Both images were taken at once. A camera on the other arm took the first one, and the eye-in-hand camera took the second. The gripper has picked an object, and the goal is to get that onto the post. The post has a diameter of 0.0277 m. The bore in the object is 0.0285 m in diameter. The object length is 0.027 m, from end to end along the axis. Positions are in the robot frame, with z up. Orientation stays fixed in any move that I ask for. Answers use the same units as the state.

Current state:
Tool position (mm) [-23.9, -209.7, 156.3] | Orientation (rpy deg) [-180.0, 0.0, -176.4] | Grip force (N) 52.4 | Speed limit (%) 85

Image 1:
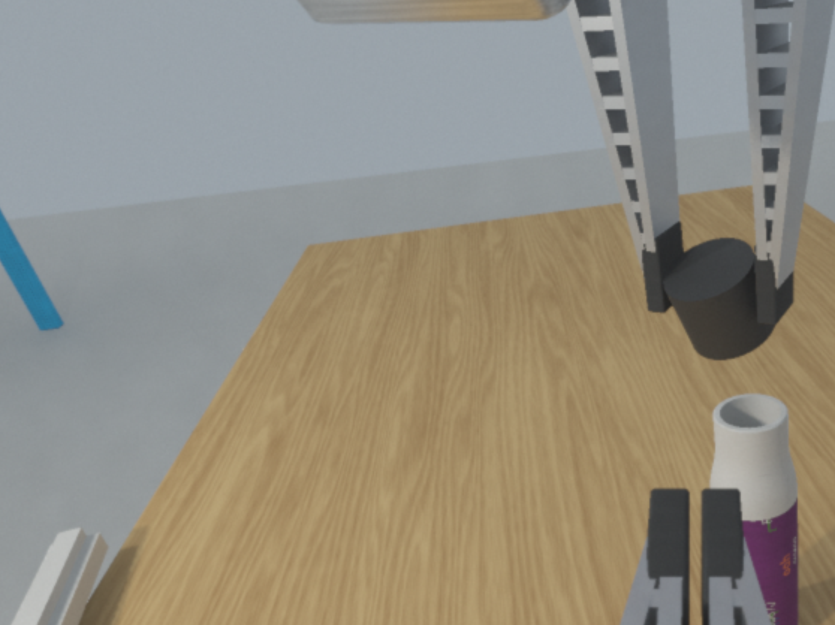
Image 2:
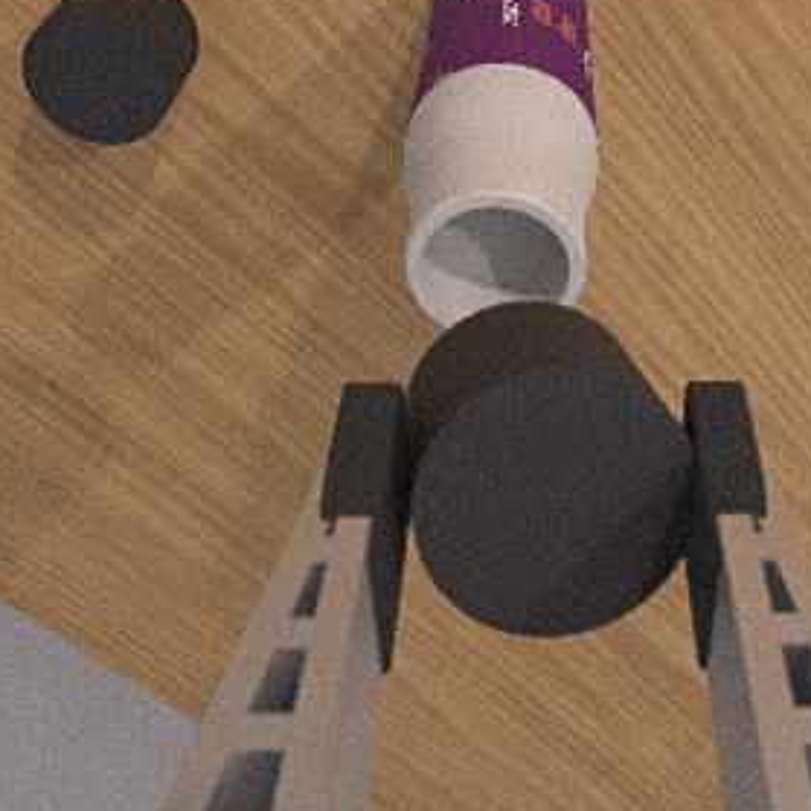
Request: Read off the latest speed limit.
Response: 85%
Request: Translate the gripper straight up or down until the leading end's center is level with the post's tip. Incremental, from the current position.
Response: [0.0, 0.0, -32.7]
